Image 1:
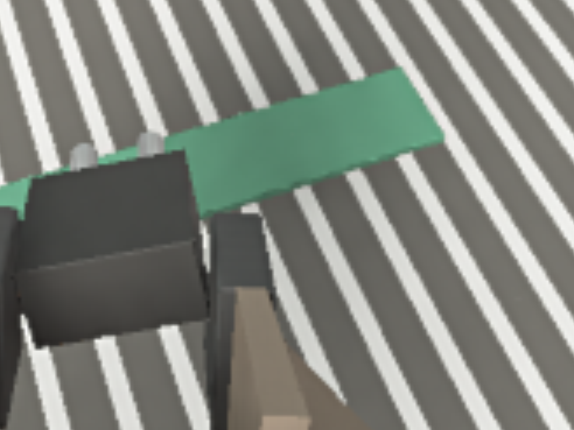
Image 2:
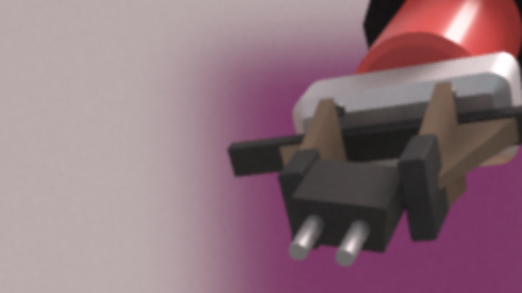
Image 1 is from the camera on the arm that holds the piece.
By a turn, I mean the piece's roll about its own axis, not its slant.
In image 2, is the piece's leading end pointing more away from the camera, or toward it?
toward

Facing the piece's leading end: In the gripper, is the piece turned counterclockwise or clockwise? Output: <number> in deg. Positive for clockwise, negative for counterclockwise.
+13
